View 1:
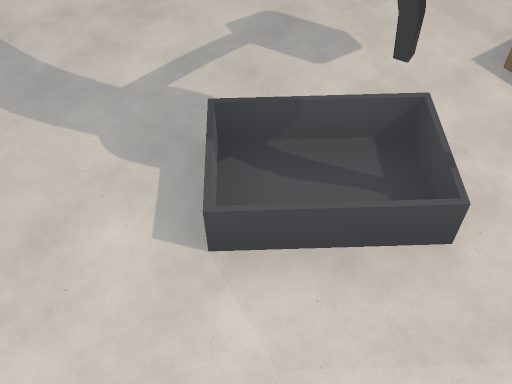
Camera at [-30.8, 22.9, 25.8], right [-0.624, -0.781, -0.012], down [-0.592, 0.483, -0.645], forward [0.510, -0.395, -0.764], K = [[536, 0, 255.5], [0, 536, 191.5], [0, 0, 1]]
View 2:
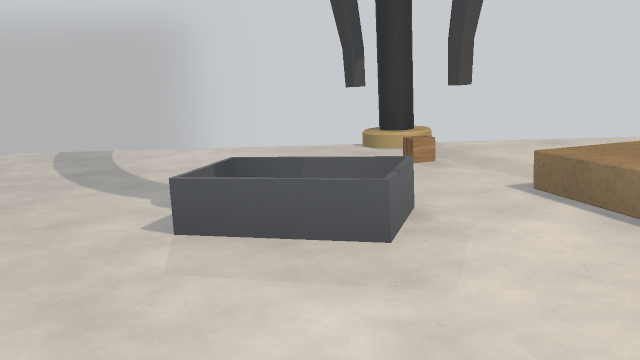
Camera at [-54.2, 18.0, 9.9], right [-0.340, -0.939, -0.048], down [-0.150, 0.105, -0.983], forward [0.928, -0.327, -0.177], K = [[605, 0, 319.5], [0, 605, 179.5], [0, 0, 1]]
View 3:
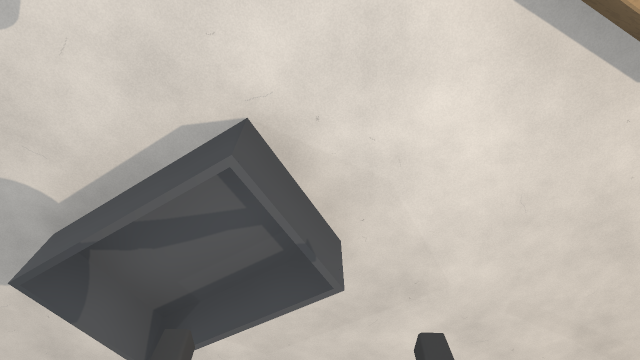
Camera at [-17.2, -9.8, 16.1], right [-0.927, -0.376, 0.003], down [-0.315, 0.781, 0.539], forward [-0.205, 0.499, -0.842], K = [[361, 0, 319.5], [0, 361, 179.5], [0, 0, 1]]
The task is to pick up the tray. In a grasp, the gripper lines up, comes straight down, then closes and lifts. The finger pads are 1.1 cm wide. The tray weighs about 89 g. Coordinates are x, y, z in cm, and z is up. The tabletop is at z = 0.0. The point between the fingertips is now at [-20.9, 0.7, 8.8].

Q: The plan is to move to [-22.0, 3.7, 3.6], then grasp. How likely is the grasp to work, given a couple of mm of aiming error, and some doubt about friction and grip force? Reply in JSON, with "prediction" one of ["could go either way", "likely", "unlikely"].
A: {"prediction": "could go either way"}

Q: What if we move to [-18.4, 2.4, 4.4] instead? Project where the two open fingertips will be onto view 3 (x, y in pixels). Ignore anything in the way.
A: [157, 258] and [325, 261]

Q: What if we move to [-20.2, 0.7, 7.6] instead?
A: [181, 306] and [391, 309]
